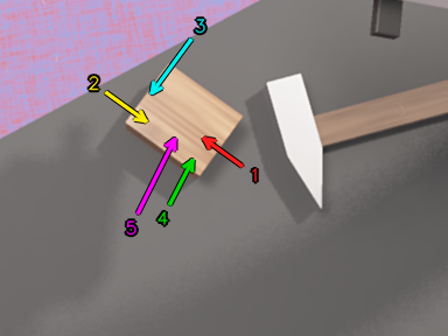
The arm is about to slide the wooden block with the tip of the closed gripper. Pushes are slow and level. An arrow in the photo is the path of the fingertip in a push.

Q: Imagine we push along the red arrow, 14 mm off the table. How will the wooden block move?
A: It slides along with almost no turn.
